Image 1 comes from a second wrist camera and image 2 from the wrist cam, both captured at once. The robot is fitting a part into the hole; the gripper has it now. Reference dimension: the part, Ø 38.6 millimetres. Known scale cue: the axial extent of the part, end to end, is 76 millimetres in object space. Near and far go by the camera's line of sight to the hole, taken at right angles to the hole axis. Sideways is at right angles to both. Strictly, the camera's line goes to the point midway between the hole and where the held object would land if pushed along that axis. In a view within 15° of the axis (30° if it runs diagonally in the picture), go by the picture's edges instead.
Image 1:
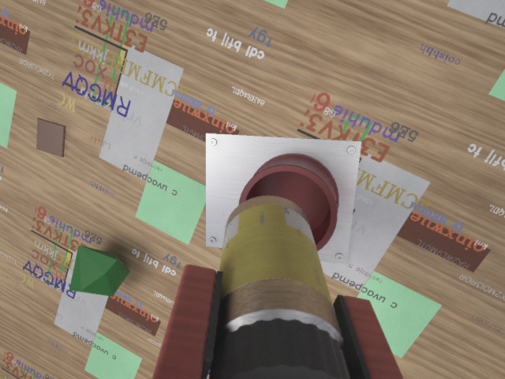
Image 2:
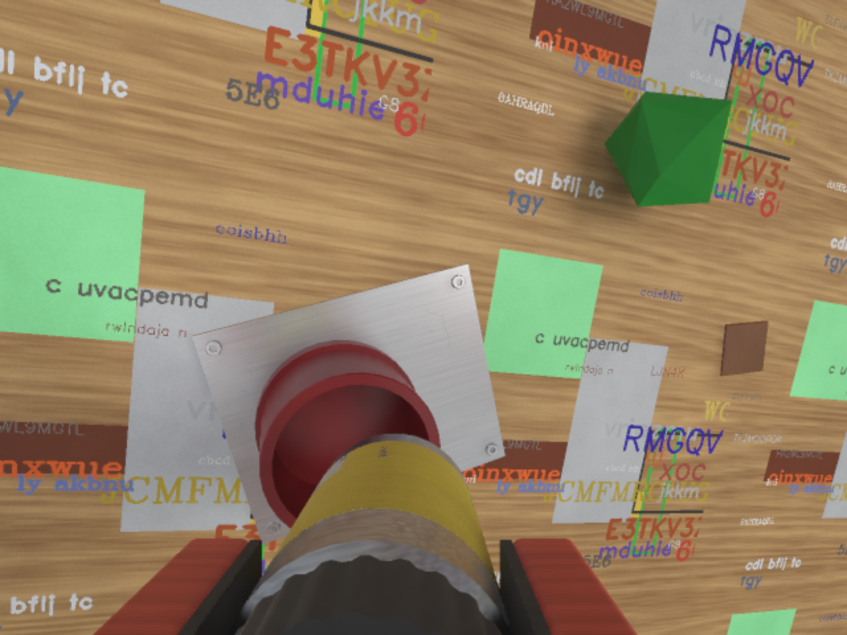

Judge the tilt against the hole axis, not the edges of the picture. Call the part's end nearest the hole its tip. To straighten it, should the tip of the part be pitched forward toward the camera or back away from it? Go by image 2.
The tip should be pitched forward toward the camera.
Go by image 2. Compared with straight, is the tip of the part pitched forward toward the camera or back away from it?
The tip is pitched back away from the camera.
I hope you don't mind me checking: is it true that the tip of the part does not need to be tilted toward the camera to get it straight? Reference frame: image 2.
No
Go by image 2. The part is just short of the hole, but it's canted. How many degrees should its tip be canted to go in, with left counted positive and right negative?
+11.6°
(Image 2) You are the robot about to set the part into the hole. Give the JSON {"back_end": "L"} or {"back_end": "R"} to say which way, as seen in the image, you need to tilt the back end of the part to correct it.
{"back_end": "R"}
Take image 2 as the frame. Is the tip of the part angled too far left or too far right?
Too far right
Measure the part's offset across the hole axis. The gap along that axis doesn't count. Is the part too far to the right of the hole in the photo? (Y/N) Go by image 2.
Y
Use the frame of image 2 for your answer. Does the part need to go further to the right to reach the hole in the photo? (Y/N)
N
